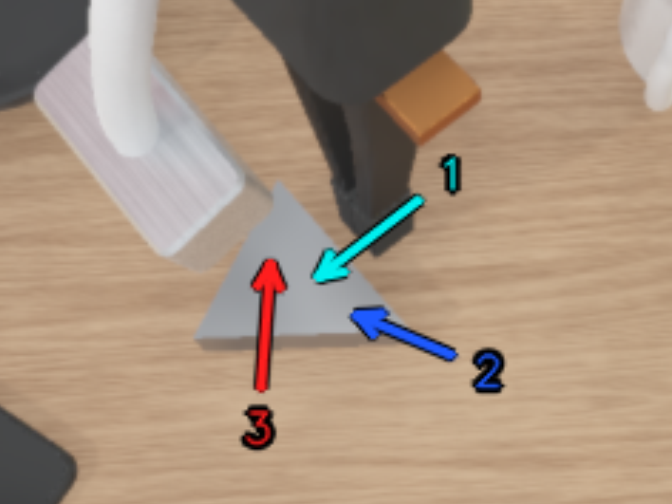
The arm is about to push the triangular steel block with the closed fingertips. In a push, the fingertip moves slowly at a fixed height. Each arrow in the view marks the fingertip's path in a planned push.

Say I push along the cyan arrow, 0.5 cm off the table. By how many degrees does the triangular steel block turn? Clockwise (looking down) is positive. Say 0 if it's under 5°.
0
